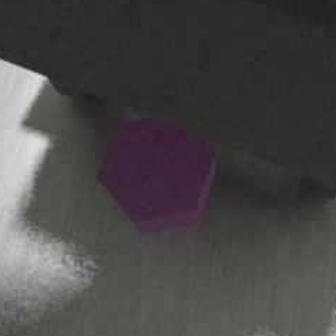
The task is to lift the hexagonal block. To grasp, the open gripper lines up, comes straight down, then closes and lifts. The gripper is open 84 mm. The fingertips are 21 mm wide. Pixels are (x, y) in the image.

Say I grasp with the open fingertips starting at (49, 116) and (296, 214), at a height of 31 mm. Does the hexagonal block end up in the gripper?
No
